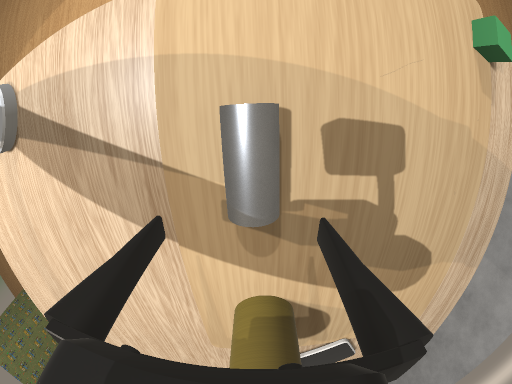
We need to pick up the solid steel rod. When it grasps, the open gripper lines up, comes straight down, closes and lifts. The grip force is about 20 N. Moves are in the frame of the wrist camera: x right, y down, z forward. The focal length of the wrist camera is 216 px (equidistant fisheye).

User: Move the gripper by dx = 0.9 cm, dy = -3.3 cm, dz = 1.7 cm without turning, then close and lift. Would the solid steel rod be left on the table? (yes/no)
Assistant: no
